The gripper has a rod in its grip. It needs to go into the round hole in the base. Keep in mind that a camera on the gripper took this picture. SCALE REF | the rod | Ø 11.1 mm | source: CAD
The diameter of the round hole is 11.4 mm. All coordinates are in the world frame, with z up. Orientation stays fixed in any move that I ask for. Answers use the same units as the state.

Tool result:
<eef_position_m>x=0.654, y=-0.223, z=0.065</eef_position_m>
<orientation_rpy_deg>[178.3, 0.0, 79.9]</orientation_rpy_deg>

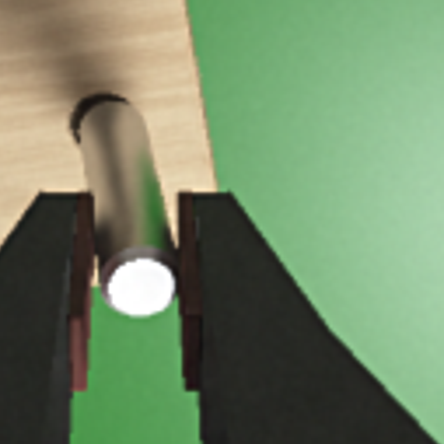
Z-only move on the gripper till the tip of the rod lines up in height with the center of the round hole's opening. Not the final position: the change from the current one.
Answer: x=0.000, y=0.000, z=-0.001

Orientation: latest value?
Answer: [178.3, 0.0, 79.9]
